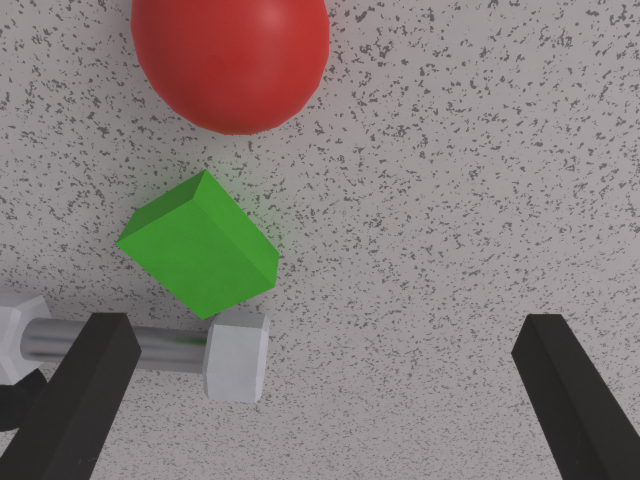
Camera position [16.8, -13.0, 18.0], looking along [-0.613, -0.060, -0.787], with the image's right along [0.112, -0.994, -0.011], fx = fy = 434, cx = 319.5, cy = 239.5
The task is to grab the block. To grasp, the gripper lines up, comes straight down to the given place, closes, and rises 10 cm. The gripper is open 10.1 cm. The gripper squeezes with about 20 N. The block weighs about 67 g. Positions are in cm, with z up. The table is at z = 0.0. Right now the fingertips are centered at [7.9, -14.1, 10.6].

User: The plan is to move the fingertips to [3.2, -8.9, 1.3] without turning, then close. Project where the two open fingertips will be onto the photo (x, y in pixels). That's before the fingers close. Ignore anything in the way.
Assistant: [107, 238] and [312, 239]

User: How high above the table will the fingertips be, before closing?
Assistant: 1.3 cm

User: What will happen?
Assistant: It's held firmly, and lifts cleanly.

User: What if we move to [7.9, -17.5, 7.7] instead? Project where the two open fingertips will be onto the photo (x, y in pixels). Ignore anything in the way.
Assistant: [272, 272] and [590, 273]

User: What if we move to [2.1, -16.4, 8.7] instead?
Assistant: [236, 398] and [501, 399]

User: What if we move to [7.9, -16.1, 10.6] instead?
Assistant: [213, 339] and [594, 341]
